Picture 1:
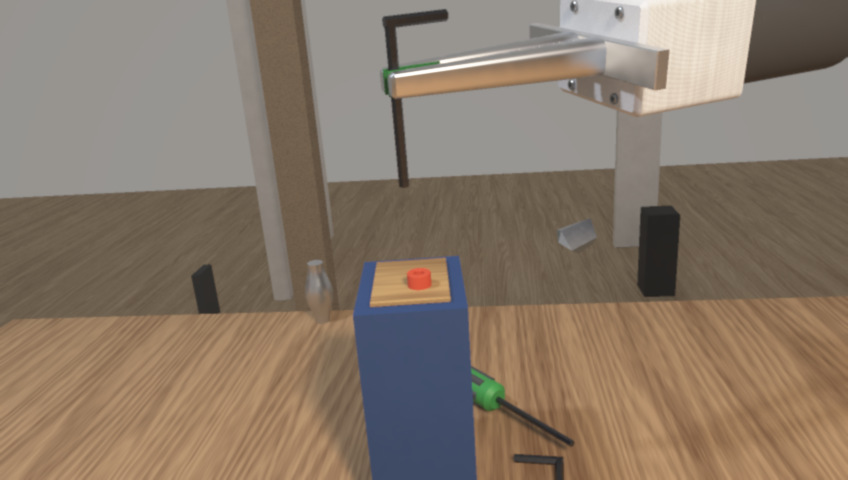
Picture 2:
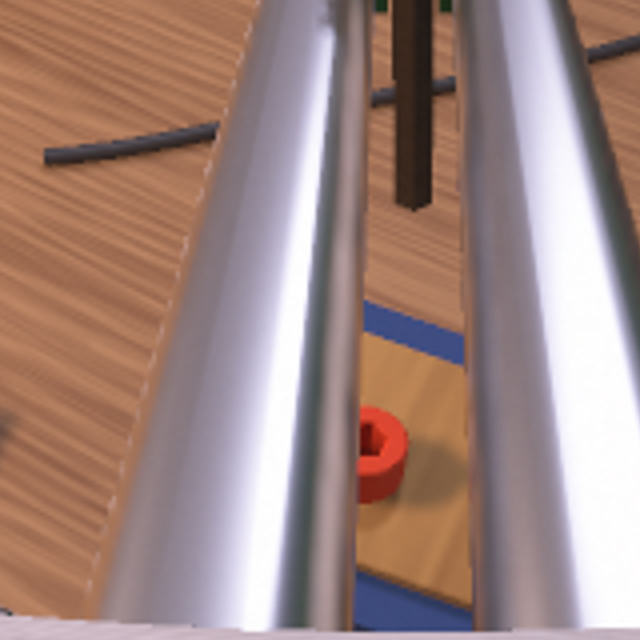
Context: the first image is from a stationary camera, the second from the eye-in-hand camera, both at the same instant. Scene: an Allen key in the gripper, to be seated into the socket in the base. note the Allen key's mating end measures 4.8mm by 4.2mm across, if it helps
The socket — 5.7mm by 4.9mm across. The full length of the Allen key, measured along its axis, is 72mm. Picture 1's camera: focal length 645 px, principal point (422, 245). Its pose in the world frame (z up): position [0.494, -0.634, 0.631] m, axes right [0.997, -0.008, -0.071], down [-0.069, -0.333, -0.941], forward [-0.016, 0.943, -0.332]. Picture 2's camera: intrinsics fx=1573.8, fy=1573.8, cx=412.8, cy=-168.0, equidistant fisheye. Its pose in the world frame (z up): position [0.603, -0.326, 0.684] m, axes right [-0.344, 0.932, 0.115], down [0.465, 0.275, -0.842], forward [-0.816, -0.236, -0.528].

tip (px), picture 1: (404, 186)
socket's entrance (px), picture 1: (418, 272)
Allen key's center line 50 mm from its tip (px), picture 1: (394, 72)
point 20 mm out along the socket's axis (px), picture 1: (415, 231)
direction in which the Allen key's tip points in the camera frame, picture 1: [0.07, 0.89, 0.45]
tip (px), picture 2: (413, 198)
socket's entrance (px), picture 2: (365, 438)
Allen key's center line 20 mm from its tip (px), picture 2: (413, 55)
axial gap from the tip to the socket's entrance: 41.2 mm
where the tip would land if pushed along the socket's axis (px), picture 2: (376, 419)
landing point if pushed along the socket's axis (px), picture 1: (411, 272)

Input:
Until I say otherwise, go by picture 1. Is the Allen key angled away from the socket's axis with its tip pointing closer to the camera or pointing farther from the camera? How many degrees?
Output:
farther, 7°

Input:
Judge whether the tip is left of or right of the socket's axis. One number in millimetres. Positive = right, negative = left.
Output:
-3.4

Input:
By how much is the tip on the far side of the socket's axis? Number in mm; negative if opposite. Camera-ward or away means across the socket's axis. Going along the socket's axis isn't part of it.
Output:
0.3

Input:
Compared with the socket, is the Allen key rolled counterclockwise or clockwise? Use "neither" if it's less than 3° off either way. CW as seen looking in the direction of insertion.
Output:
counterclockwise

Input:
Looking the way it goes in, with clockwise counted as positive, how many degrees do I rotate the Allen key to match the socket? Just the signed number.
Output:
+20
